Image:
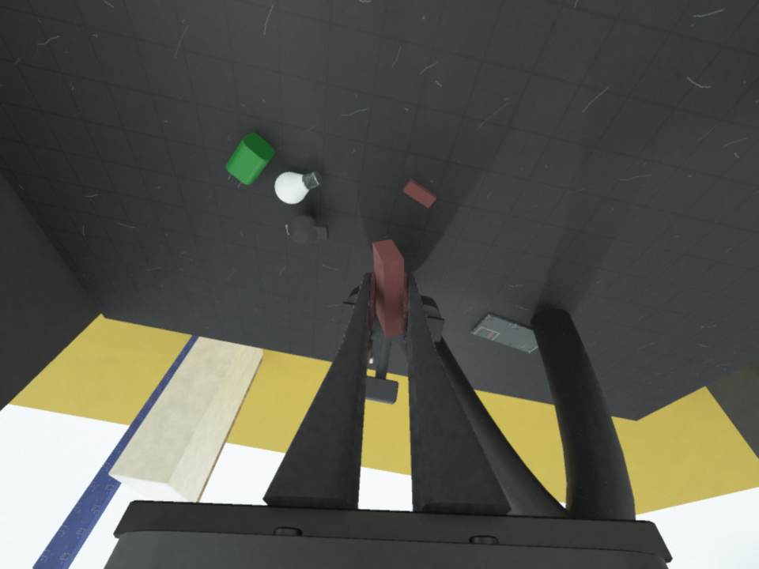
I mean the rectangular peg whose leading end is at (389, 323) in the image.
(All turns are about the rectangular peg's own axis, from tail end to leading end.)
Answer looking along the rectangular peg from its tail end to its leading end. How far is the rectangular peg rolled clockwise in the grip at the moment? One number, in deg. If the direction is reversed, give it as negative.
-17
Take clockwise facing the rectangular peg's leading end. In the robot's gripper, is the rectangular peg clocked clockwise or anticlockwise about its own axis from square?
Clockwise
